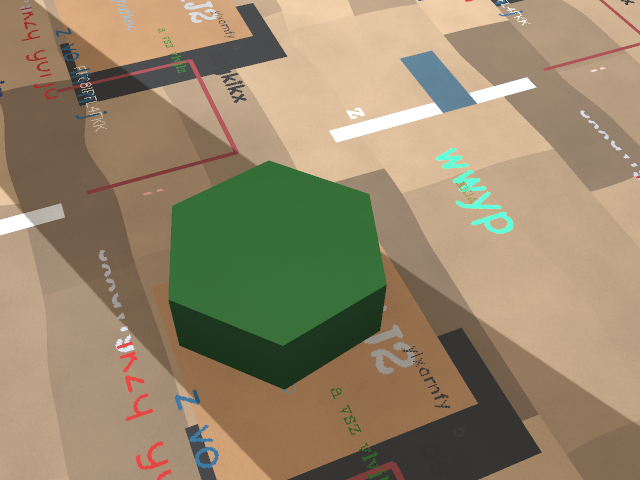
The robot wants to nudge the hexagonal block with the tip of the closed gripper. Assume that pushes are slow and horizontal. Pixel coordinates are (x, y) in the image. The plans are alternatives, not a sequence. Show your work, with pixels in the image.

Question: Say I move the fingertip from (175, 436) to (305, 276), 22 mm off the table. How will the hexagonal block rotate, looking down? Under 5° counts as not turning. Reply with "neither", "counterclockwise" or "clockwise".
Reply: Center of mass: (276, 268)
Looking along the push, its line passes 14 mm right of the center of mass.
Pushing on the right turns it counterclockwise.
Answer: counterclockwise

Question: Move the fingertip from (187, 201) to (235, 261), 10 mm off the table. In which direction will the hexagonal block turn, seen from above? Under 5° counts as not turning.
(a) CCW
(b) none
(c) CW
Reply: Center of mass: (276, 268)
Looking along the push, its line passes 9 mm right of the center of mass.
Pushing on the right turns it counterclockwise.
Answer: a
